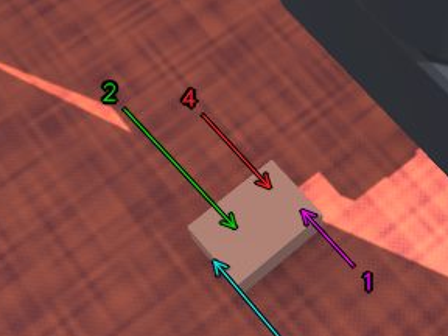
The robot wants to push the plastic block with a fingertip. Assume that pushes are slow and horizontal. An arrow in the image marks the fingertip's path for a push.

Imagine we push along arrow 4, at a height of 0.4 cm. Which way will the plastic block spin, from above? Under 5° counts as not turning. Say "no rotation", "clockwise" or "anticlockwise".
clockwise
